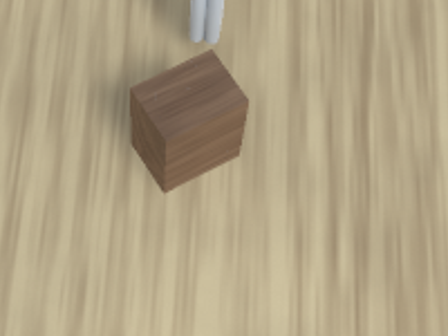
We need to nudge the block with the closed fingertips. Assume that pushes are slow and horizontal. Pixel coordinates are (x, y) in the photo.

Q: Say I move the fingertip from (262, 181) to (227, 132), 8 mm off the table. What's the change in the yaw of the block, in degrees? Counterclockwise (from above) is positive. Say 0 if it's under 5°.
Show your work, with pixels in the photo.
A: In the photo, it goes mostly up.
The center of mass is at (187, 123). Projected to the push's height, it's at (185, 139).
The push's line passes right of the center of mass.
Pushing up, right of the center of mass, turns it counterclockwise.
Answer: 34
